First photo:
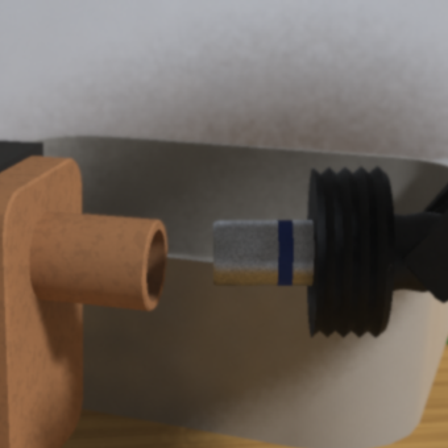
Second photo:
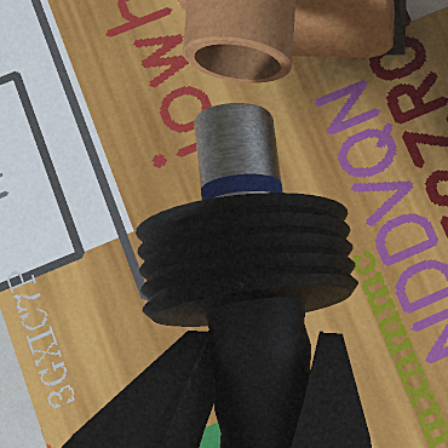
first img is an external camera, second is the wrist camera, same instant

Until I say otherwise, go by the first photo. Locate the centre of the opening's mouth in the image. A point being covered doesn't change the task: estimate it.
[156, 265]
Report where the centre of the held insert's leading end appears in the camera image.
[213, 253]
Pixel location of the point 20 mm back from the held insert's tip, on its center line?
[314, 252]
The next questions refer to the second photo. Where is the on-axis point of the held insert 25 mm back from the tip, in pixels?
[250, 257]
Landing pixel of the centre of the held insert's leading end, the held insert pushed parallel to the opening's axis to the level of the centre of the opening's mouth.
[238, 54]
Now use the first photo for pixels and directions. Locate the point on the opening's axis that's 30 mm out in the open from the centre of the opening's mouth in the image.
[301, 279]
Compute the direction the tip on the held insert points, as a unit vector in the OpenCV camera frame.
[-0.99, 0.00, 0.16]
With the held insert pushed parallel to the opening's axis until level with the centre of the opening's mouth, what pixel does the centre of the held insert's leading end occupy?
[157, 248]
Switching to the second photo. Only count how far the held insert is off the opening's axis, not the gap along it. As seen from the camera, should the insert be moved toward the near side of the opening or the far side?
far
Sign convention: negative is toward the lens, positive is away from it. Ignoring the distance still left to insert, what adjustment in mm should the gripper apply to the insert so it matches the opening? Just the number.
4
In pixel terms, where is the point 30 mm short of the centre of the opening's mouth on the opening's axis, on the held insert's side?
[226, 224]
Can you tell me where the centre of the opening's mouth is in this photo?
[238, 62]
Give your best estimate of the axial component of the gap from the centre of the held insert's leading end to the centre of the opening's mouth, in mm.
12
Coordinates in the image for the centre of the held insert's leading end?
[233, 118]
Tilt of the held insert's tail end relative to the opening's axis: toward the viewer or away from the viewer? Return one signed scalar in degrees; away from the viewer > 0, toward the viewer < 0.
-5
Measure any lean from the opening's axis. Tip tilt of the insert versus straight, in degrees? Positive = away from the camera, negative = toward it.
+5°
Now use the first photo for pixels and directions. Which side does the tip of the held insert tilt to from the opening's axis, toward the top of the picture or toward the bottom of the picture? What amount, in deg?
5 degrees down
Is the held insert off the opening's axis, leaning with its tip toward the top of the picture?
no
